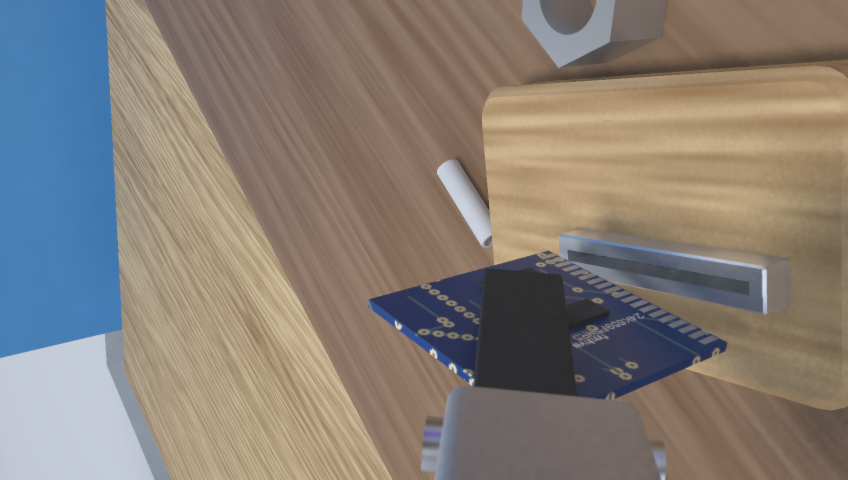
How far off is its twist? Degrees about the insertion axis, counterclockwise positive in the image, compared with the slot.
-15
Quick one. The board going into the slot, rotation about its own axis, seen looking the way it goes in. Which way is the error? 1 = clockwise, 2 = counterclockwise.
1
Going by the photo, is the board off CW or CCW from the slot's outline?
It's off 15° CW.
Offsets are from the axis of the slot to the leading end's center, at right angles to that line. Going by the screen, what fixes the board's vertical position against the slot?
Bring it higher
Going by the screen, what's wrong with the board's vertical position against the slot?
It's low
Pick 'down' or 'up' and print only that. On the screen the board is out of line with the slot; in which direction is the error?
down
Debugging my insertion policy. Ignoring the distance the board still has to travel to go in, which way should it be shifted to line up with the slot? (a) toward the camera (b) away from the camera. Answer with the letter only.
a
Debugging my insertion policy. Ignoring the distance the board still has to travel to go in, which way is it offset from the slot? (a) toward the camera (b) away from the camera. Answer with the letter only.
b
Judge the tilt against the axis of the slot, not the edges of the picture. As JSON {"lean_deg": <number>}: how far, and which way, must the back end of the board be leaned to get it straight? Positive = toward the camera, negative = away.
{"lean_deg": -3}
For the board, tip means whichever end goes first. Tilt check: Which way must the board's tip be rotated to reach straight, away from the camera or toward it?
The tip must be rotated 3° toward the camera.
